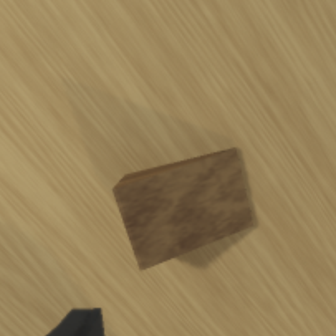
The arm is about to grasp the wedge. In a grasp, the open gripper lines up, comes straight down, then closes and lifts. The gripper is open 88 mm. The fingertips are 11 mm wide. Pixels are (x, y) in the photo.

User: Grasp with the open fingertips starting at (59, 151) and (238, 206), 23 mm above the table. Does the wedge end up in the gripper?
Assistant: No
